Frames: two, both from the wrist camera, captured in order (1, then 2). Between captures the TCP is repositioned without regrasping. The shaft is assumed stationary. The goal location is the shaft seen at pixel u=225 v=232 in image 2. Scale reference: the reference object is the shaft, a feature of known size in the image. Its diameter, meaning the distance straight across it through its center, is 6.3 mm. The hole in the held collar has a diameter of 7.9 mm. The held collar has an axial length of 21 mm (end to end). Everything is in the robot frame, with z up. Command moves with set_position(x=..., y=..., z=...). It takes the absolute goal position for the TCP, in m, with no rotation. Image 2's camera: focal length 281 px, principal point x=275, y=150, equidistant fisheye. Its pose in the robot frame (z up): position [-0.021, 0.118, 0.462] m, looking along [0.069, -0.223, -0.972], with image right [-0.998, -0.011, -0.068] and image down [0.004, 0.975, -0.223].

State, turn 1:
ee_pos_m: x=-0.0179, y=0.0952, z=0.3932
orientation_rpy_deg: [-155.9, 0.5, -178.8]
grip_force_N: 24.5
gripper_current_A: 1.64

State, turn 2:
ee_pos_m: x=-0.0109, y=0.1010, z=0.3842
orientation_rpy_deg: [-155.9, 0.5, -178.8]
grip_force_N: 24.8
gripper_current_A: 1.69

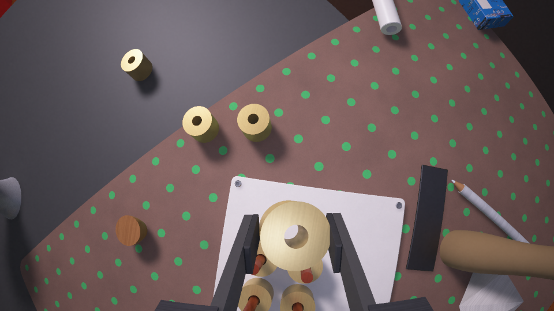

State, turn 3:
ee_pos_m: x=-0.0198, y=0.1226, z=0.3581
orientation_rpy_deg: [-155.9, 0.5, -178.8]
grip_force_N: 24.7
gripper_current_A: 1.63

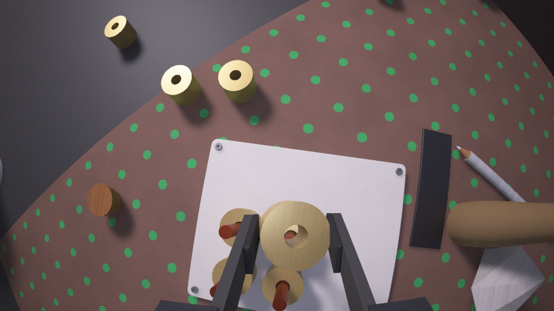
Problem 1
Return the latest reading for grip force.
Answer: 24.7 N

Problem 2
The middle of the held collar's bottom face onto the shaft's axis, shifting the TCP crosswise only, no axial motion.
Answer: set_position(x=0.0081, y=0.1253, z=0.3581)
